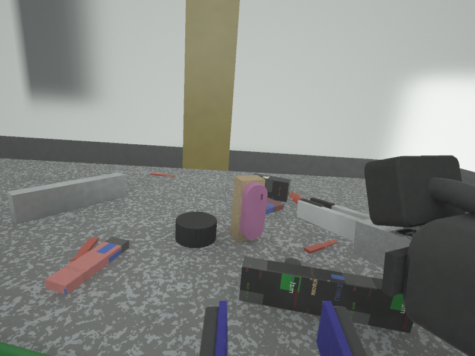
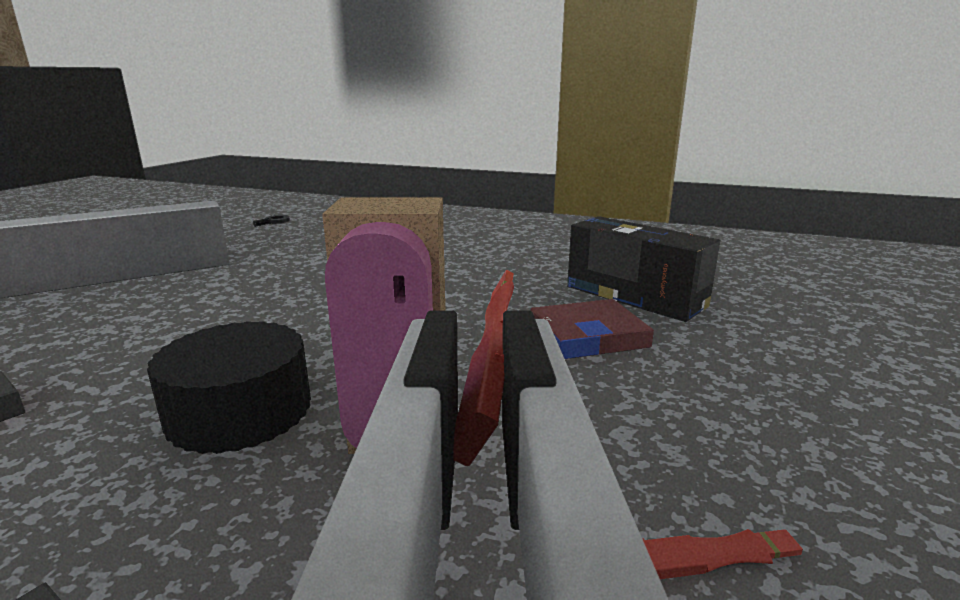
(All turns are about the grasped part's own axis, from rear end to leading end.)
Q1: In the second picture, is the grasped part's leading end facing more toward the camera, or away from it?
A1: Away
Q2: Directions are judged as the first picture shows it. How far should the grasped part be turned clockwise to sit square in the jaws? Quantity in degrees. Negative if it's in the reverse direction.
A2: -27.3
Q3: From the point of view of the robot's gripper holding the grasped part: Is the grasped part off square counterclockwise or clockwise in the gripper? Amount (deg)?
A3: Clockwise, 27.3°
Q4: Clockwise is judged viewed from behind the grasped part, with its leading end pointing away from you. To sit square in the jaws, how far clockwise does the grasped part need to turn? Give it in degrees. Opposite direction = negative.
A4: -27.3
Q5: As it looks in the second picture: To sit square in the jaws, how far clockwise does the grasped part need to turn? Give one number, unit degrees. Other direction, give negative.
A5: -27.3
